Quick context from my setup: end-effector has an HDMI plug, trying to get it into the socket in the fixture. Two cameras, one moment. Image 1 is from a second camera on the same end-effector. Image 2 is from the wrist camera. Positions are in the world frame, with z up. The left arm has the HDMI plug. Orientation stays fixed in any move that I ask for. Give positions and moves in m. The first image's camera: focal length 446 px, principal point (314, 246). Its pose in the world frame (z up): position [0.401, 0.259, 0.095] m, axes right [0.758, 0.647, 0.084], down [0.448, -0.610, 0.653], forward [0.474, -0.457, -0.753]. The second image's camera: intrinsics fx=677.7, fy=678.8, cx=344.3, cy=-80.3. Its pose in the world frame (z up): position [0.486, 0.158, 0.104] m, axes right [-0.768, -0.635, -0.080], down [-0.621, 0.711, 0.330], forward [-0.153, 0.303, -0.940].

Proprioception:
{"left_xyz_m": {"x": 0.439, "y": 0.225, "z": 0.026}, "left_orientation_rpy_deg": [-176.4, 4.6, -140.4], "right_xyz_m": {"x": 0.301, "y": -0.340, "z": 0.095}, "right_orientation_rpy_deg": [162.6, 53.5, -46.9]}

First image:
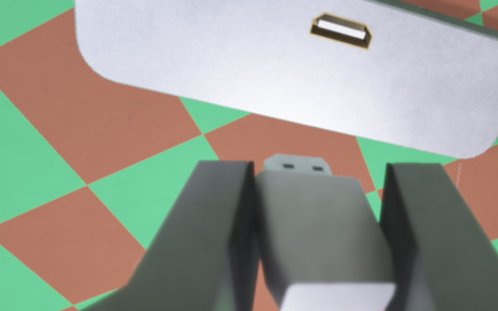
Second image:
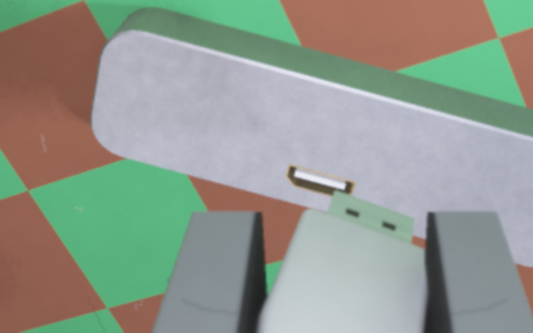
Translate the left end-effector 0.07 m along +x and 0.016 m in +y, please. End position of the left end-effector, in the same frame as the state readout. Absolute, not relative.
{"x": 0.509, "y": 0.241, "z": 0.026}
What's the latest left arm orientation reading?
[-176.4, 4.6, -140.4]
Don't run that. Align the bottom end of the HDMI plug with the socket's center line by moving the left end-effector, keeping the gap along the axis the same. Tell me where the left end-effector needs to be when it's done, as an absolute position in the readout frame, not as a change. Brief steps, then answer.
Now at {"x": 0.439, "y": 0.225, "z": 0.026}
Move by {"x": -0.002, "y": 0.022, "z": 0.000}
x: 0.439 - 0.002 = 0.437
y: 0.225 + 0.022 = 0.247
z: 0.026 + 0.000 = 0.026
Answer: {"x": 0.437, "y": 0.247, "z": 0.026}
